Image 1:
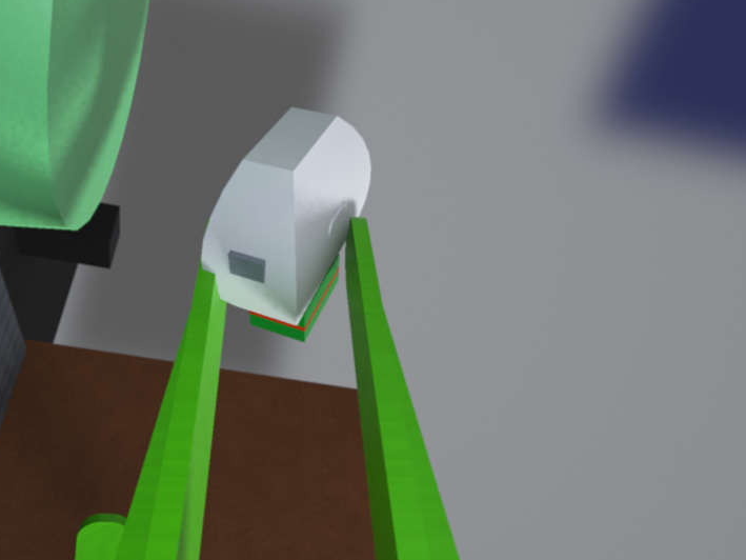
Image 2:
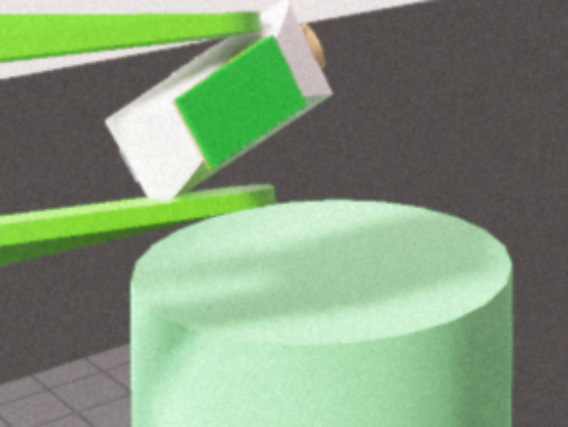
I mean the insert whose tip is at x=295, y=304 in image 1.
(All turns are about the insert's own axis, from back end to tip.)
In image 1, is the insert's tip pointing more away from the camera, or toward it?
Away
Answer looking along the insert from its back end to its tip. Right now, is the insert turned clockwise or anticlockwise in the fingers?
Clockwise
